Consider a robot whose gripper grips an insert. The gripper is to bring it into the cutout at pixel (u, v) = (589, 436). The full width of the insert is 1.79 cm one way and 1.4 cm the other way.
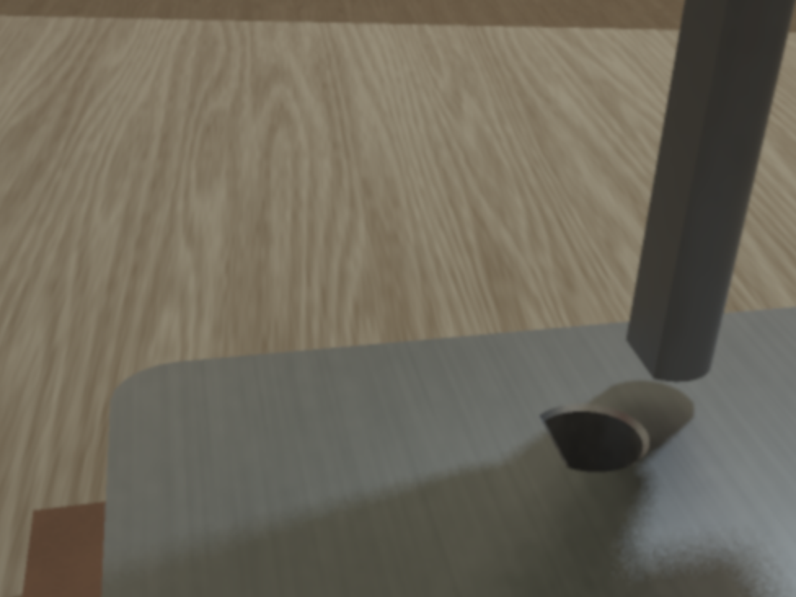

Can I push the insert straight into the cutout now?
Not yet. Tilt the insert's top 2° left, pivoting on its tip. Shift the insert 12 mm left and 16 mm toward the camera. Then guide it straight in.

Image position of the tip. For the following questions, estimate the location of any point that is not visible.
(664, 357)

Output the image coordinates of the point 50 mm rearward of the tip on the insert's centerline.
(719, 82)

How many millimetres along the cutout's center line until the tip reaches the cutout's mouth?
9 mm

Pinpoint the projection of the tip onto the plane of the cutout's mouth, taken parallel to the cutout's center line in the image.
(658, 398)
